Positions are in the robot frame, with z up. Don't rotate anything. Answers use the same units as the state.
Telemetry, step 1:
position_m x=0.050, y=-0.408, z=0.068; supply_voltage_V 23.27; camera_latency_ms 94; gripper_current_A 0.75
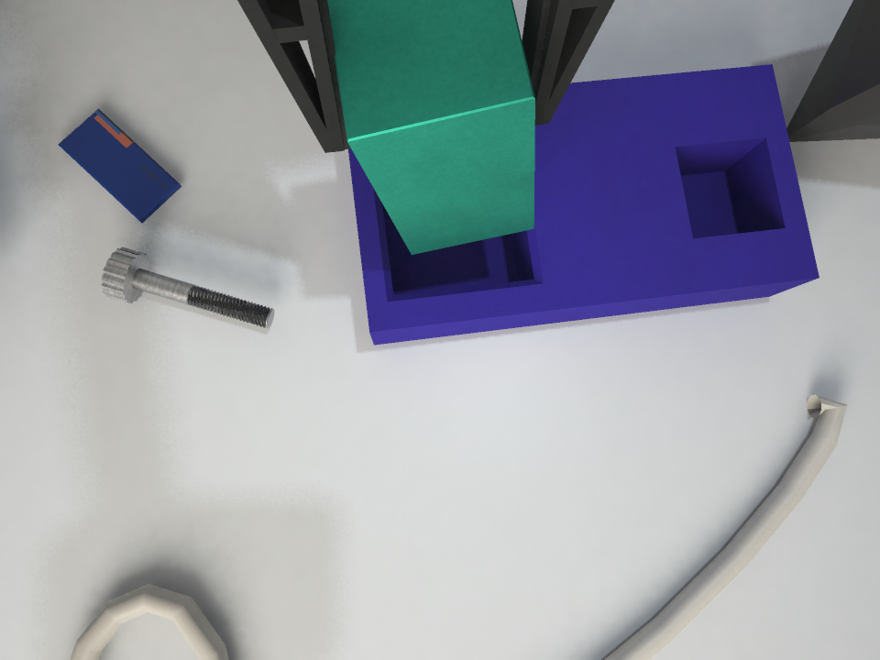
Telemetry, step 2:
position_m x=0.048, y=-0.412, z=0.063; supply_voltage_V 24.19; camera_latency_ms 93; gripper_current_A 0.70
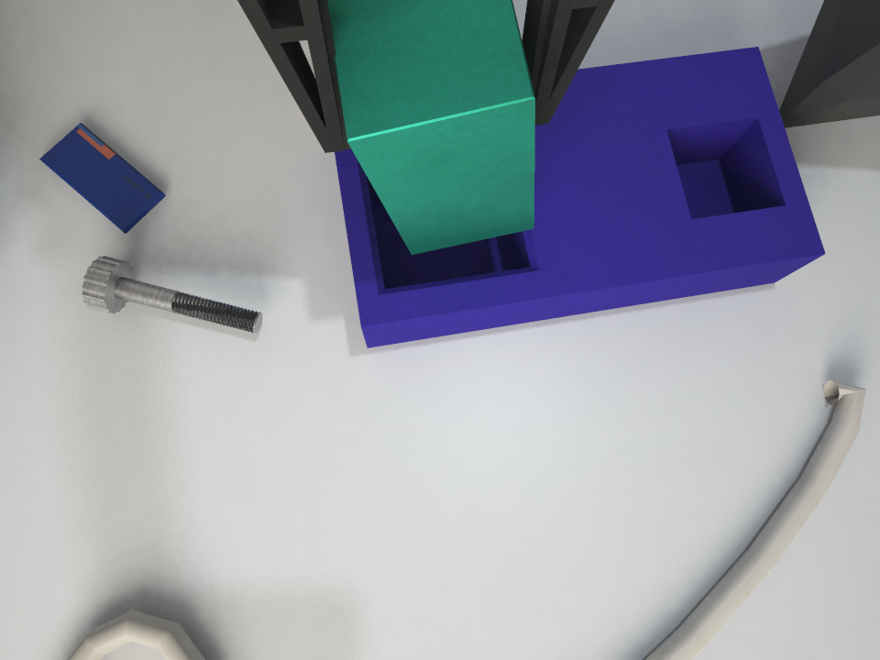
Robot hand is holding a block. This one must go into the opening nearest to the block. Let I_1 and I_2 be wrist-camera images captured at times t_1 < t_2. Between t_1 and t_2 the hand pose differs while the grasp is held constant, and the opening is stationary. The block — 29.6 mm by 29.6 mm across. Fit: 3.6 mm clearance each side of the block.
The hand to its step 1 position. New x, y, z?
x=0.050, y=-0.408, z=0.068
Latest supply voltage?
24.19 V
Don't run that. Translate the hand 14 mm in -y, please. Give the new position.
x=0.048, y=-0.426, z=0.063
